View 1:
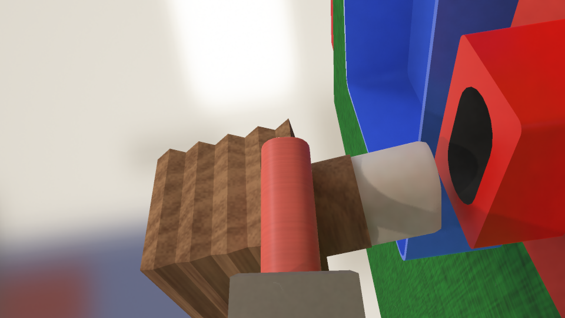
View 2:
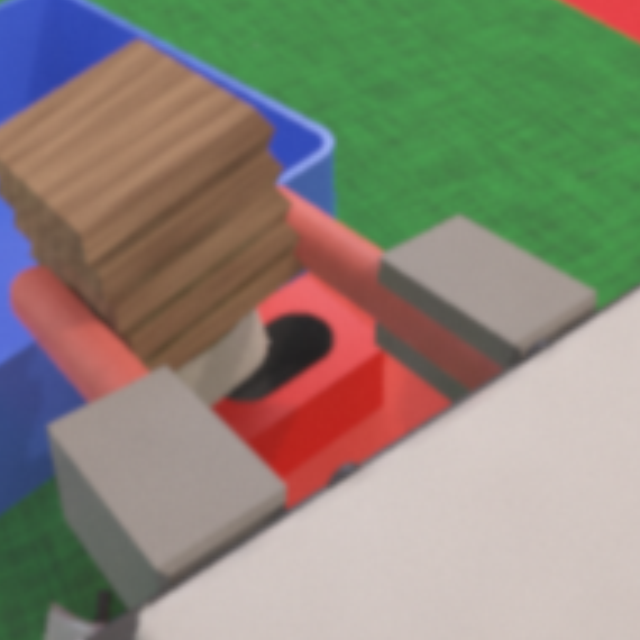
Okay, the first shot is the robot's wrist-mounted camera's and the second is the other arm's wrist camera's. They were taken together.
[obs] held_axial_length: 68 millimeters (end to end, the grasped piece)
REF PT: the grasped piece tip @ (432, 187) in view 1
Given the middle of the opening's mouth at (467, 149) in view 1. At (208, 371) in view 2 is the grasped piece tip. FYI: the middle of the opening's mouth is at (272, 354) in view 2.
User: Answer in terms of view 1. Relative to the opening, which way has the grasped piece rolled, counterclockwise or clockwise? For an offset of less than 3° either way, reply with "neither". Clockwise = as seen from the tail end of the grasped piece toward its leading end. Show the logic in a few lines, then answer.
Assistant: Across its leading end, its midline runs from (423, 166) to (441, 210)
Matched to the opening, that would run from (423, 165) to (441, 210)
So it's rolled about 2° counterclockwise
Final answer: neither
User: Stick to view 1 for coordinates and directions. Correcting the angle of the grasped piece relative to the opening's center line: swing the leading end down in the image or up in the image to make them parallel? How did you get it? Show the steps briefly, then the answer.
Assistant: Leading end at (432, 187)
50 mm back along its center line: (243, 229)
If it were straight, that would be at (236, 216)
The difference has a component of 15.0 px down in the image
At about 3.85 px/mm, that's 15.0 / 3.85 = 3.9 mm
Its tail end leans asin(3.9 / 50) = 4° that way, so its leading end points up in the image
Final answer: down
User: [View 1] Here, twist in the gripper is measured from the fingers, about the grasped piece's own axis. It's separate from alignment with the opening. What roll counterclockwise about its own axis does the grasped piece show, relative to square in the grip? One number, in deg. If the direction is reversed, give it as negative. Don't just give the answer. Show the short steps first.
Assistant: Across its leading end, its midline runs from (423, 166) to (441, 210)
Square in the fingers, that would run from (423, 165) to (441, 210)
So it's rolled about 2° counterclockwise
Final answer: 2
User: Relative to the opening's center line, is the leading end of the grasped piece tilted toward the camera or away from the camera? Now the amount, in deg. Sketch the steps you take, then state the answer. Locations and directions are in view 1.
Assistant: If it were straight, the grasped piece would be seen about 74° from end-on
It's seen about 81° from end-on
Its tail end leans 81 - 74 = 7° away from the camera, so its leading end points toward the camera
Final answer: toward, 7°
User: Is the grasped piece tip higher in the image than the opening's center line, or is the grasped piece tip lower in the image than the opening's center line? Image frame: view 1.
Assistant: lower
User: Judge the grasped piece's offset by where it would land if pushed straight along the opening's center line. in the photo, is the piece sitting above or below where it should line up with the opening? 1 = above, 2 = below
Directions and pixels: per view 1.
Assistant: 2
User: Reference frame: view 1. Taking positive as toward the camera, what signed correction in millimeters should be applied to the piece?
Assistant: +13.6 mm
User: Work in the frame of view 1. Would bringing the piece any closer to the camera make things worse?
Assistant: No
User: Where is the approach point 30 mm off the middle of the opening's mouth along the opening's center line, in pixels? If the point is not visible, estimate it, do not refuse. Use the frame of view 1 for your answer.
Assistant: (332, 169)
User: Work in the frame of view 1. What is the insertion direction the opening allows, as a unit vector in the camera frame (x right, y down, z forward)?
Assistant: [0.99, -0.15, -0.04]
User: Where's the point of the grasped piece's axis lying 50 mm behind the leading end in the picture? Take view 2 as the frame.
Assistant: (144, 205)
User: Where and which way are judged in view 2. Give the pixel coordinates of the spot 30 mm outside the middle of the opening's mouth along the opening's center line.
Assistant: (262, 255)
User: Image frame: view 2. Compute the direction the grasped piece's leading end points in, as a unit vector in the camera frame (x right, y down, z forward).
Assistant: [0.23, 0.70, 0.68]
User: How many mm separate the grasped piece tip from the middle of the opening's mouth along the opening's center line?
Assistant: 5.0 mm
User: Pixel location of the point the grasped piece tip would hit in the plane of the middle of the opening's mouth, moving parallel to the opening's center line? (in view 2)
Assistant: (210, 386)
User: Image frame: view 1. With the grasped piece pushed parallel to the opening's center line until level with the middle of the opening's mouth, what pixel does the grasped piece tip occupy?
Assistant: (452, 184)
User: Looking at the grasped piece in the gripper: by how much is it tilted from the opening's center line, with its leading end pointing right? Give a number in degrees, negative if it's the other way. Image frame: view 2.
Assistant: 7
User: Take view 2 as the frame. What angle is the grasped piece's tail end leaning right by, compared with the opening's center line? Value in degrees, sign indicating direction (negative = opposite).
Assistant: -7
